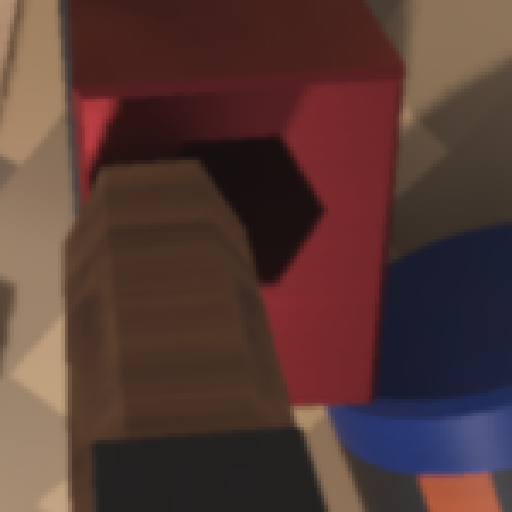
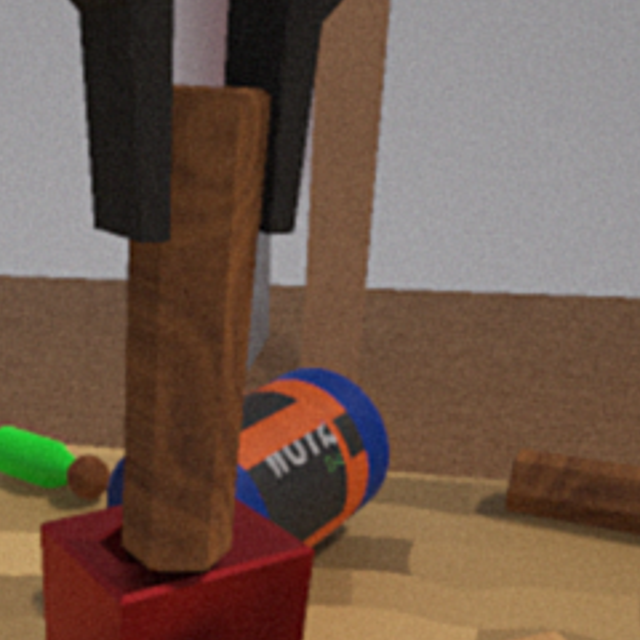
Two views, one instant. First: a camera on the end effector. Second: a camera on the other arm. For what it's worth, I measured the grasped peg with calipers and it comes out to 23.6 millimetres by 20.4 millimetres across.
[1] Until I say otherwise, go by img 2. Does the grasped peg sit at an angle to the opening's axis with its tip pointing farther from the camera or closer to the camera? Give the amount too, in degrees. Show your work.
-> If it were straight, the grasped peg would be seen about 62° from end-on
It's seen about 63° from end-on
Its back end leans 63 - 62 = 1° farther from the camera, so its tip points closer to the camera
So: Closer, 1°
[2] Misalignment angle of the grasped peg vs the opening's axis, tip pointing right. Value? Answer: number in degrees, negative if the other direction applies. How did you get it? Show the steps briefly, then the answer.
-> Tip at [176, 549]
50 mm back along its center line: [189, 314]
If it were straight, that would be at [184, 315]
The difference has a component of 4.2 px right
At about 5.3 px/mm, that's 4.2 / 5.3 = 0.8 mm
Its back end leans asin(0.8 / 50) = 1° that way, so its tip points left
So: -1
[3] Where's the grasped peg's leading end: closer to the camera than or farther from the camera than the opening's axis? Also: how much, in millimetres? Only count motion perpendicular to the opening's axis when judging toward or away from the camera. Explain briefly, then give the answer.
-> Img 2: tip at [176, 549], opening at [151, 541]
Img 1: tip at [153, 234], opening at [231, 217]
Let g be the gap along the axis, d the offset away from img 2's camera, and s the offset to the right in img 2
s ≈ 5.7 mm
In img 2 it looks -1.7 mm out along the axis: 0.89 g + 0.46 d - 0.01 s = -1.7
In img 1 it looks -10.3 mm across the axis (right is positive): 0.71 d - 0.7 s = -10.3
Solving: g = 2.7 mm, d = -8.9 mm
So: Closer, 8.9 mm
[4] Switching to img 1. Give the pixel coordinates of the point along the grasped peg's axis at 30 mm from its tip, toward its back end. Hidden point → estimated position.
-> [171, 362]
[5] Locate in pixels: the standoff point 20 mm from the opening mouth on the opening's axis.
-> [251, 292]
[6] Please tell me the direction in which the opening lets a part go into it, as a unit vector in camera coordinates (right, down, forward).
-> [-0.04, -0.61, 0.79]
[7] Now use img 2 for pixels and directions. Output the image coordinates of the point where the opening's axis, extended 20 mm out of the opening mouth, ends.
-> [152, 459]
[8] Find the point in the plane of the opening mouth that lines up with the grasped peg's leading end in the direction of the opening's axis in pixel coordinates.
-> [176, 560]
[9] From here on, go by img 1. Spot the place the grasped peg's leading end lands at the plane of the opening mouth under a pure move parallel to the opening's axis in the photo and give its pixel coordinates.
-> [151, 225]
